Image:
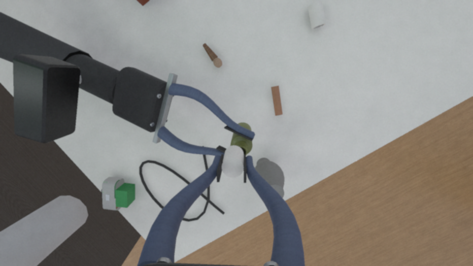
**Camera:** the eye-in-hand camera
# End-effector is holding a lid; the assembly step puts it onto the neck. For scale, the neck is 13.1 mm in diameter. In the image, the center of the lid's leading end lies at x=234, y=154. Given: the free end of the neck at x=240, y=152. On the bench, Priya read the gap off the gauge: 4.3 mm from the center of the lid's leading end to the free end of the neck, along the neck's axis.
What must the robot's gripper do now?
Swing the lid's back end 2° to the far side, pivoting on its leading end. Shift the lid 6.3 mm right and 1.0 mm to the near side. Then guide it straight on.
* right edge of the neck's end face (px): x=247, y=153
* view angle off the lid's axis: 23°
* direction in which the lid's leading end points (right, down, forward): [0.03, -0.28, 0.96]
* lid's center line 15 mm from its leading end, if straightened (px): x=233, y=161
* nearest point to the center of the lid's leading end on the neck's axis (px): x=240, y=154
